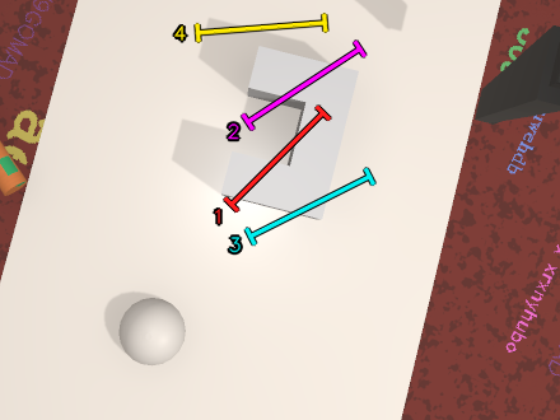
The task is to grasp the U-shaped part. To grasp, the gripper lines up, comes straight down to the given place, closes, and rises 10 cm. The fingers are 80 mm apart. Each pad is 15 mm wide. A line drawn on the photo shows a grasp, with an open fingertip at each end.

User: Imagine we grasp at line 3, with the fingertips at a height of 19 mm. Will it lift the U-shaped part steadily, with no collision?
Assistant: No
